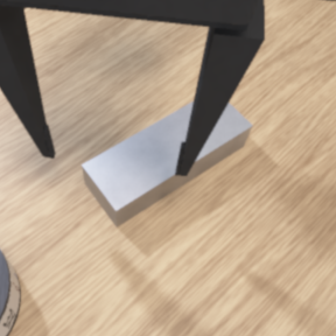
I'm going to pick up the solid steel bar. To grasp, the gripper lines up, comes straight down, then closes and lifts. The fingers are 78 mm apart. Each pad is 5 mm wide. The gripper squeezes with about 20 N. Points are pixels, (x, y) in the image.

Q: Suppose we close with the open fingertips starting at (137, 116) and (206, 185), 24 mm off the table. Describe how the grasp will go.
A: It's held firmly, and lifts cleanly.
